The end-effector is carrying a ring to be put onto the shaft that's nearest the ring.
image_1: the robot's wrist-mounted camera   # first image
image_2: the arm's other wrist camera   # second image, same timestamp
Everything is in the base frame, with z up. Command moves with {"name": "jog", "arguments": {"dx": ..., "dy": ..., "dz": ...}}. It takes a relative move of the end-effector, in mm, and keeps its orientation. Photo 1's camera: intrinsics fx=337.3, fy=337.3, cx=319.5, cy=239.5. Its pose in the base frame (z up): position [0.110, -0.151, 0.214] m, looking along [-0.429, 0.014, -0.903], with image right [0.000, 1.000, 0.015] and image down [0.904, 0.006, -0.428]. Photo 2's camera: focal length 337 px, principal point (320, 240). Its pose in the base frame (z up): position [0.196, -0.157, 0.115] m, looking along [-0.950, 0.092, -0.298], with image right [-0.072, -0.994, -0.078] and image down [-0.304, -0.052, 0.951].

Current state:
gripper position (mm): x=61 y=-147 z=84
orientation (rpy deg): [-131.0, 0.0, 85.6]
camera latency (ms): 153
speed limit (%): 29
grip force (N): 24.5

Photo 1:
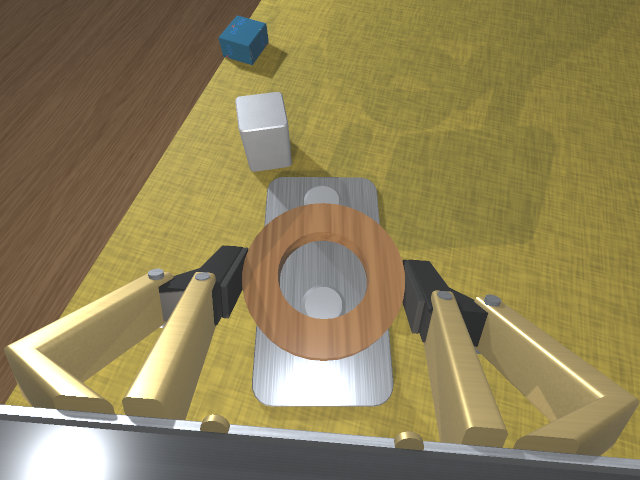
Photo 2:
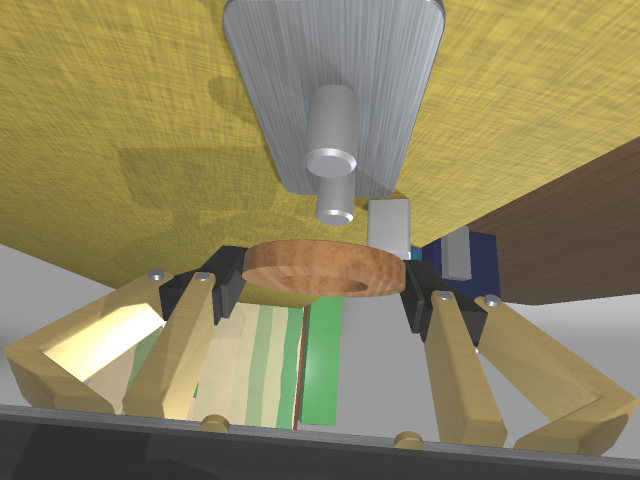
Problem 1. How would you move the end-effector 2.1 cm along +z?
{"name": "jog", "arguments": {"dx": 0, "dy": 0, "dz": 21}}
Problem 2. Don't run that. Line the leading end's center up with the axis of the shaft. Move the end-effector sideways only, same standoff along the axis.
{"name": "jog", "arguments": {"dx": -1, "dy": 1, "dz": 0}}
